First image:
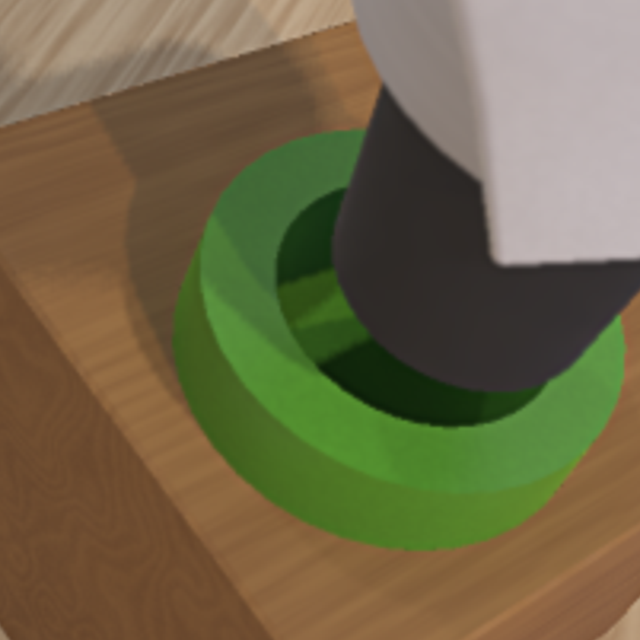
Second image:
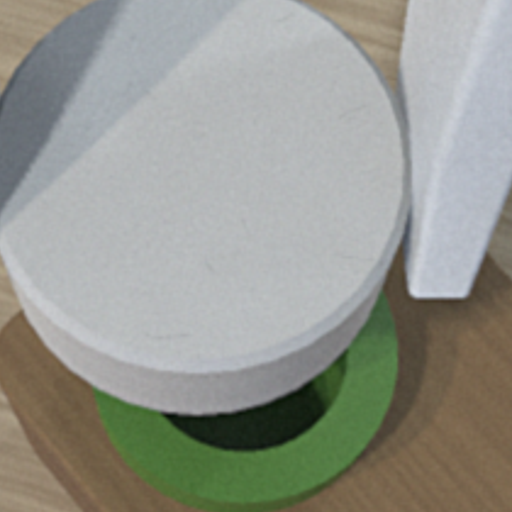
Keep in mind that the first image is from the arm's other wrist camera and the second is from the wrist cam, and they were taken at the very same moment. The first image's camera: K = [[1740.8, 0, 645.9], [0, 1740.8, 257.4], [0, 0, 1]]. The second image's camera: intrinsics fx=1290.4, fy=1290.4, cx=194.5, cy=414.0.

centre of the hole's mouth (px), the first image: (422, 299)
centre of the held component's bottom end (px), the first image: (469, 272)
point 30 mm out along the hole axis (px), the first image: (541, 93)
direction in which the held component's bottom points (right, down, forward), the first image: [-0.41, 0.59, 0.70]
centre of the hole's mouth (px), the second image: (243, 349)
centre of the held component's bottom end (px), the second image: (197, 320)
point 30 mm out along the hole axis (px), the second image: (256, 276)
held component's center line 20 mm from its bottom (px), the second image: (197, 264)
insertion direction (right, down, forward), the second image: [-0.01, 0.23, 0.97]
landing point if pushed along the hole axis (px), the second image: (195, 348)
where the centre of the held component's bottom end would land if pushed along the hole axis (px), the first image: (421, 353)
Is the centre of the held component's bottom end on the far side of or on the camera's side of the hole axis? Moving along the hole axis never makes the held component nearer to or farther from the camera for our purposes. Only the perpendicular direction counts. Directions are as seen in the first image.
camera's side
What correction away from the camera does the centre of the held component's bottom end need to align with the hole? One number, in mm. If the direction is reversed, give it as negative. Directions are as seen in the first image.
+6.0
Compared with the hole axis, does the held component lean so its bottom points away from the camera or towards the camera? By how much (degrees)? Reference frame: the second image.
1° towards
